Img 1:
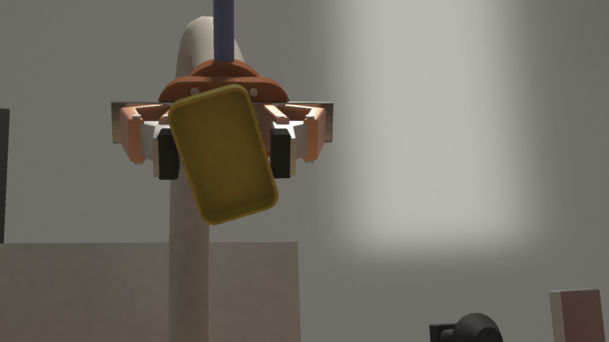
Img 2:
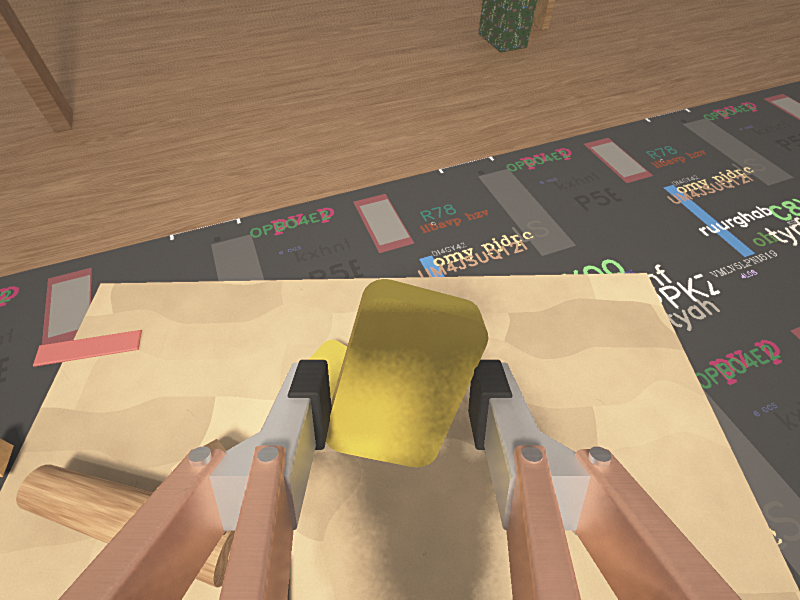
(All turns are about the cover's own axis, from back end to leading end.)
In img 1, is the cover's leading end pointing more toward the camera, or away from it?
toward
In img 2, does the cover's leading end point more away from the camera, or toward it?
away
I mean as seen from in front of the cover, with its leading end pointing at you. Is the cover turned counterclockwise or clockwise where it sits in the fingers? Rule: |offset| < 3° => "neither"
counterclockwise
